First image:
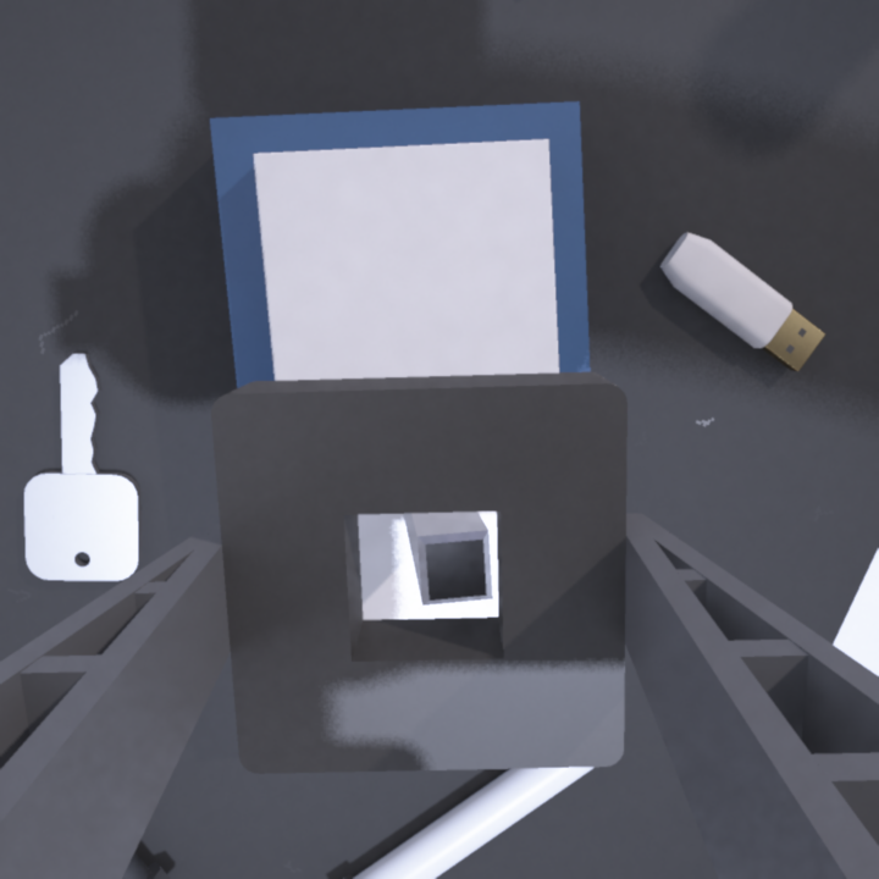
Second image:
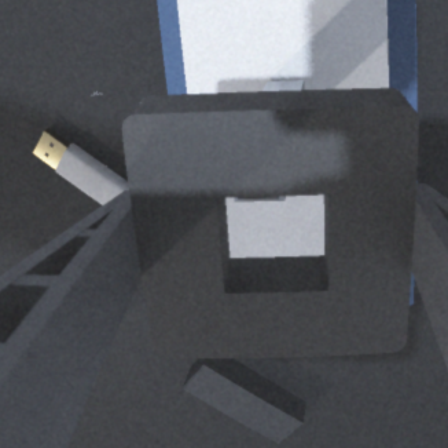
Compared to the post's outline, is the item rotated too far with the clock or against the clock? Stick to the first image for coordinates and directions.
with

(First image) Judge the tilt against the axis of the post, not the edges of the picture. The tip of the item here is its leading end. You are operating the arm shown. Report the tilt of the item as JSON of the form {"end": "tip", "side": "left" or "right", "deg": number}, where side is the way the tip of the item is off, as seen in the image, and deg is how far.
{"end": "tip", "side": "right", "deg": 6.7}

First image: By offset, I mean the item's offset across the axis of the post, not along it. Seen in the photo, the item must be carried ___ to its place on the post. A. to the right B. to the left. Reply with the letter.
A

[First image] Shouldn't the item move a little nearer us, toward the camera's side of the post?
No

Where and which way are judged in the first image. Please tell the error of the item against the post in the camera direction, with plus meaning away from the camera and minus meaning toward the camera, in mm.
-5.8 mm
